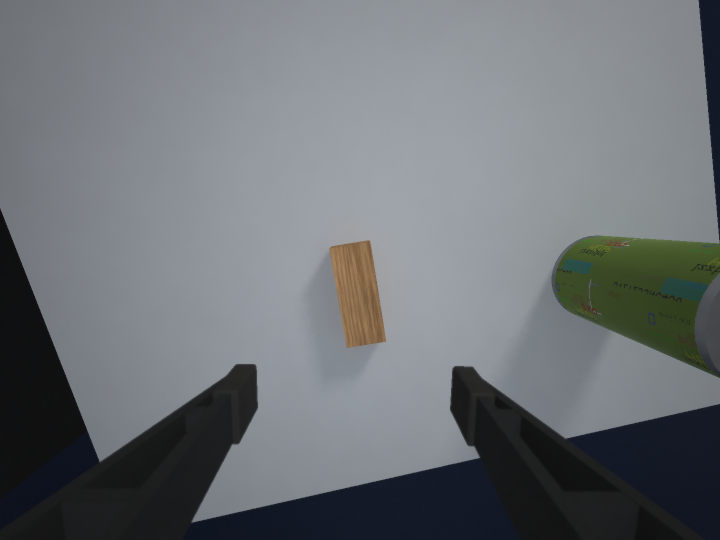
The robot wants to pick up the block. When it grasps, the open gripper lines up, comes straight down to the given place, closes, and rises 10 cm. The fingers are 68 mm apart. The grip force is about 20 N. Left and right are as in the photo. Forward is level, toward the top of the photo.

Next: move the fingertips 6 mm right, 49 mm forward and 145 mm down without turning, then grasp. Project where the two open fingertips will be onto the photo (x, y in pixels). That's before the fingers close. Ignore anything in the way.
(318, 231) and (408, 232)

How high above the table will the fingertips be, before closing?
10 mm

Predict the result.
It slips out as the fingers close.

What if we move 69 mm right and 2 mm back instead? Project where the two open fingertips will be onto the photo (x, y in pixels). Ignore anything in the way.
(453, 390) and (644, 392)

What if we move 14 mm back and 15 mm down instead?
(270, 401) and (439, 403)

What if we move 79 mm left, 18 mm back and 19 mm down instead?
(80, 406) and (246, 408)

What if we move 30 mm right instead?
(342, 386) and (534, 388)

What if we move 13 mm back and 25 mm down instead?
(275, 387) and (434, 389)

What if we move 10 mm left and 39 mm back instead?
(235, 487) and (419, 488)

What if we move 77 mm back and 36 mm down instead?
(285, 499) and (424, 499)

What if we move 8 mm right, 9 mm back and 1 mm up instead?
(280, 412) and (471, 414)
